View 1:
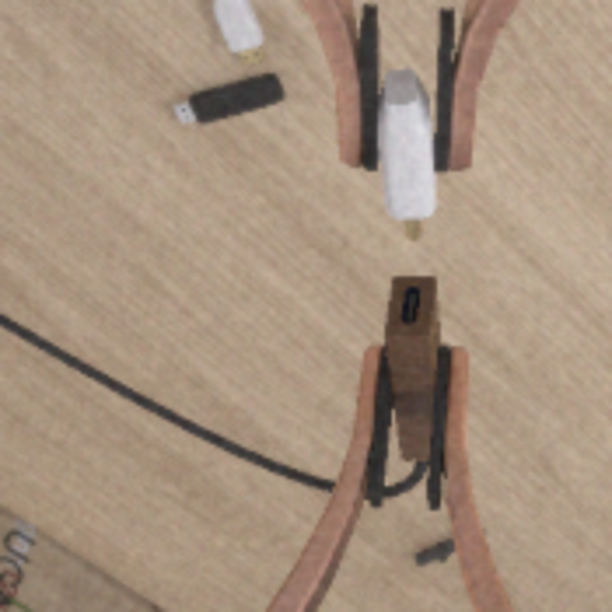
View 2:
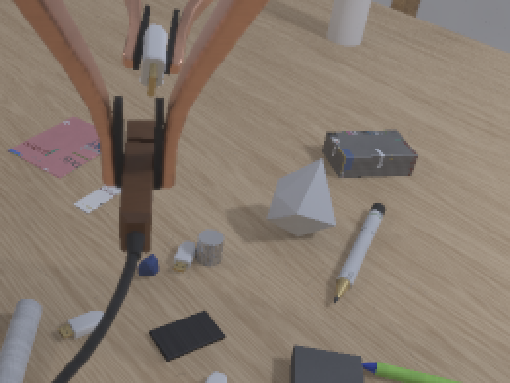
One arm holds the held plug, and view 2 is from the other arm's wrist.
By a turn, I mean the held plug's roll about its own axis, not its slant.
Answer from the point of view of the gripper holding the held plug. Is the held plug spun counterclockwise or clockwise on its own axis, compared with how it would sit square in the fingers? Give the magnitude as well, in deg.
3° counterclockwise
